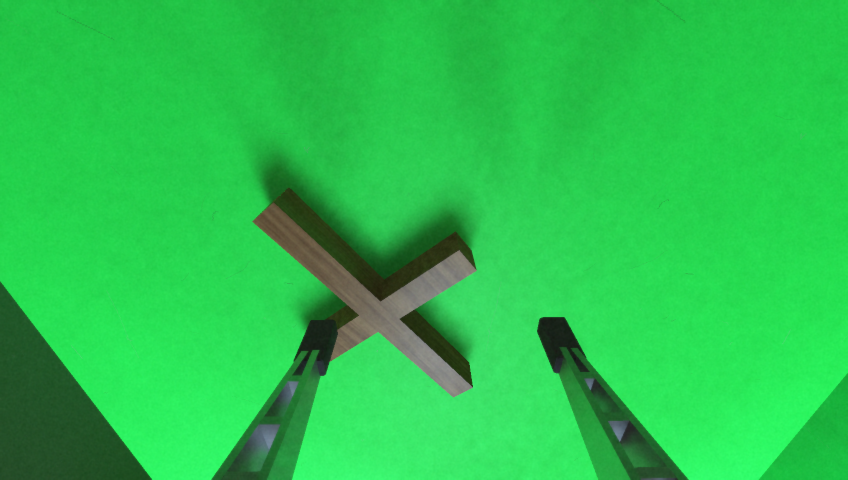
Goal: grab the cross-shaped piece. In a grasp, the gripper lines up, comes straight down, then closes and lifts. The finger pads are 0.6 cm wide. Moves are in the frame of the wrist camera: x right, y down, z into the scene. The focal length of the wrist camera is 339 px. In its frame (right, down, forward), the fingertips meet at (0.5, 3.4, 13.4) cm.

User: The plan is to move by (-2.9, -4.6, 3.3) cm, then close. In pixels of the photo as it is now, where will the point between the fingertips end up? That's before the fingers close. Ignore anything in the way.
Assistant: (375, 214)

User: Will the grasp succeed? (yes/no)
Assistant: no

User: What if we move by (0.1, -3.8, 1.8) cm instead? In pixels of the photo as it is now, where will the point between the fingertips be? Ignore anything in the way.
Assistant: (439, 231)

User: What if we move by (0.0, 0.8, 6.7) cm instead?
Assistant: (432, 311)

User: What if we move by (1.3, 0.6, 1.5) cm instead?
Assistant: (465, 331)

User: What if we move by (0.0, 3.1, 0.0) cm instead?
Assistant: (437, 405)
